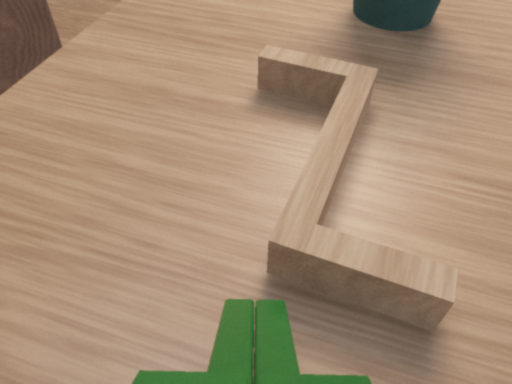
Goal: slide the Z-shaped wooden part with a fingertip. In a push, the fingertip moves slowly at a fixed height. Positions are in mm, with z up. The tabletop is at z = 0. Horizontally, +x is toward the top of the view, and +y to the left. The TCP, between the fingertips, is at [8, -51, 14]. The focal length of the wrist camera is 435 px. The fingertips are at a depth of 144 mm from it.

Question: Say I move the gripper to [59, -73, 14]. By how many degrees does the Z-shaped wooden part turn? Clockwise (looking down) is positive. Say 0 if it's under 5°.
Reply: 0

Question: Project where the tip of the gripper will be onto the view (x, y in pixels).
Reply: [308, 211]
